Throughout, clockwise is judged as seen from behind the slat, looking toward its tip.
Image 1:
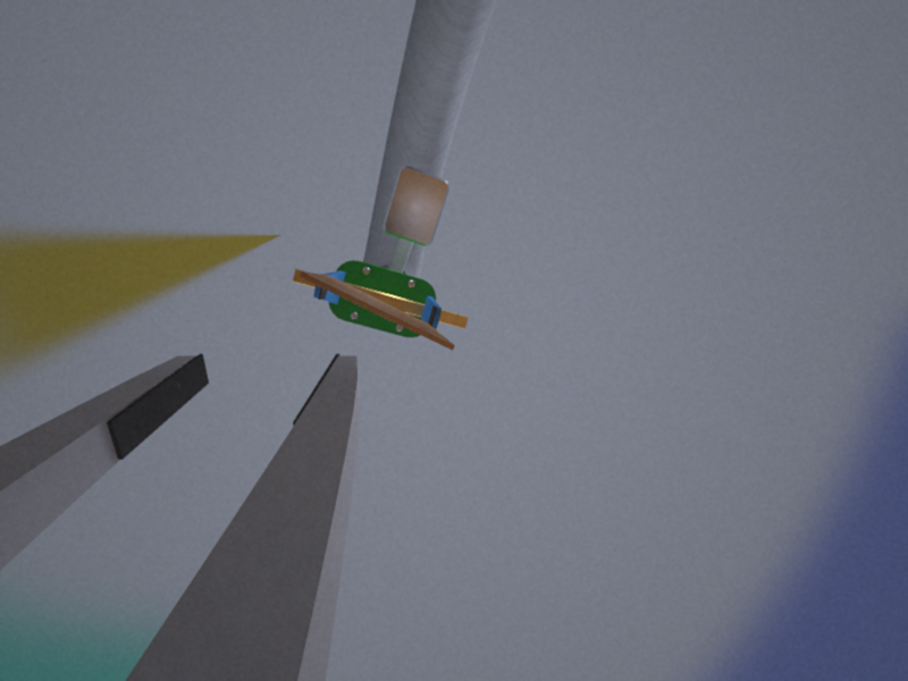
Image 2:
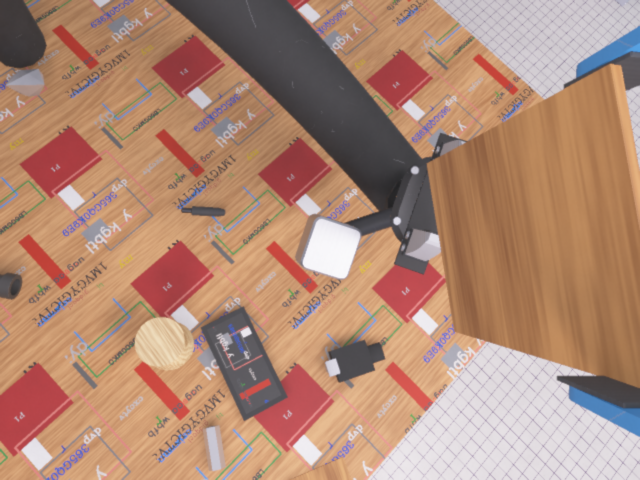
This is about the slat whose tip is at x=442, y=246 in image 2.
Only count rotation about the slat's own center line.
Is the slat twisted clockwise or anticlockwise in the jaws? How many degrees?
Anticlockwise, 11°

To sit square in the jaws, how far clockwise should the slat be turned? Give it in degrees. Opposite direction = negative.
11
